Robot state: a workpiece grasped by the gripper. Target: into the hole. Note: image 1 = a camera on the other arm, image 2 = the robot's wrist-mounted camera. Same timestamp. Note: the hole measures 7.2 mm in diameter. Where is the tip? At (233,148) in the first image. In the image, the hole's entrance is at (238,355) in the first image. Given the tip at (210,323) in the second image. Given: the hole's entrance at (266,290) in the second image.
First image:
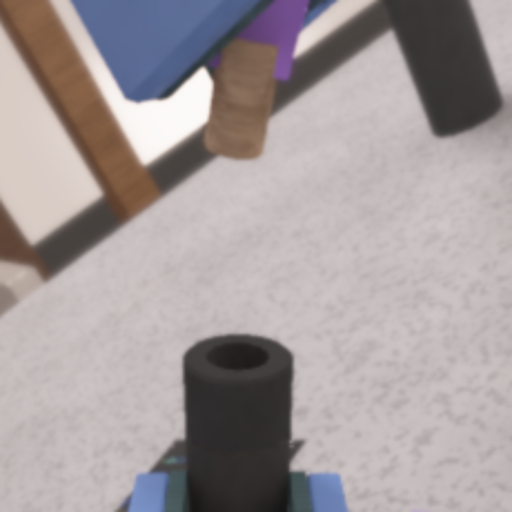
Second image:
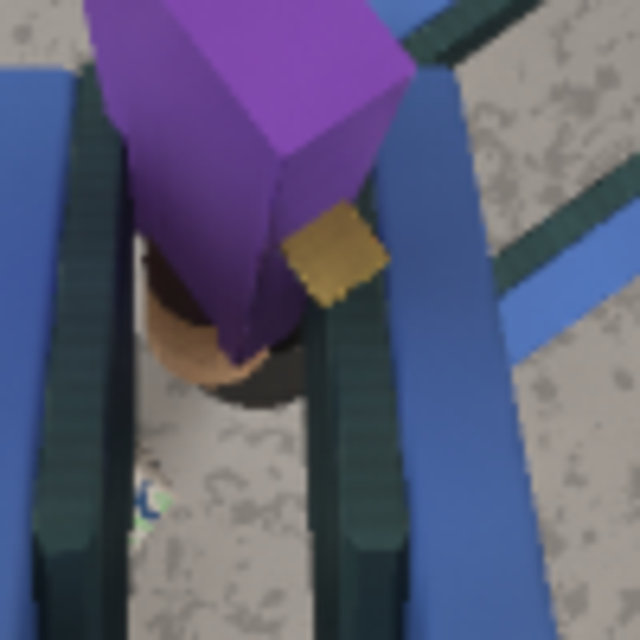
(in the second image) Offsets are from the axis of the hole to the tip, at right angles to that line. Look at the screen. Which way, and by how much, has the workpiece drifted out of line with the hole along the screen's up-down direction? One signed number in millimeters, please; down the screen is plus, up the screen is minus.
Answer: +2.9 mm
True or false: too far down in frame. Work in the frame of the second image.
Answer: True
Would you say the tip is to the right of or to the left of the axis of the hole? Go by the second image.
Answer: Left
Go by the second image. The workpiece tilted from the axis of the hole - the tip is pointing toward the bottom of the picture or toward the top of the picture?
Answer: Down
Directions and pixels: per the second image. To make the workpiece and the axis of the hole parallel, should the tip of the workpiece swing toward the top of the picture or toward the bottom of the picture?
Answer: Up
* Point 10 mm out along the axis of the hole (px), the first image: (238,273)
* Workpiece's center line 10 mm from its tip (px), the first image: (249,49)
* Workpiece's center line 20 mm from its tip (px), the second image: (216,198)
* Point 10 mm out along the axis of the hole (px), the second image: (269,280)
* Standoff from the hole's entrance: 22.3 mm
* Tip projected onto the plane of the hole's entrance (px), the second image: (211,340)
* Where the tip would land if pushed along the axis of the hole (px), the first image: (234,340)
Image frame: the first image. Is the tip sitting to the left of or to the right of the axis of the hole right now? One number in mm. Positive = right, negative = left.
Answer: -0.5
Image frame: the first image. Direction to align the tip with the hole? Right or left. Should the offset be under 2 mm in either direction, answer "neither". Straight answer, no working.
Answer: neither
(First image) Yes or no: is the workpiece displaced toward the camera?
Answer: No
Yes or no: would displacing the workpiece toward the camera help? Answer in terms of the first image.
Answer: Yes
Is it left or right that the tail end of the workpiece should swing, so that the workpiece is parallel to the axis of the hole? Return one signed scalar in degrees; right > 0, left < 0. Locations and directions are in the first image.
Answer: -10
